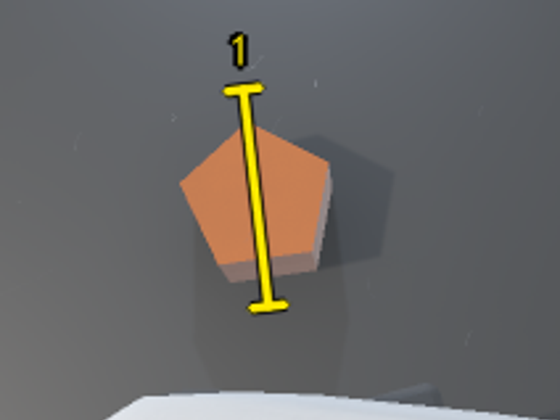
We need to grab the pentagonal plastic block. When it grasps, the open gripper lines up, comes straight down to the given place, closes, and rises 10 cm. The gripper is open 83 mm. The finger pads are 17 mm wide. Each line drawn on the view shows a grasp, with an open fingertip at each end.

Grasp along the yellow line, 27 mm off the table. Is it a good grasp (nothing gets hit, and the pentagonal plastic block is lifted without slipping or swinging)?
Yes.
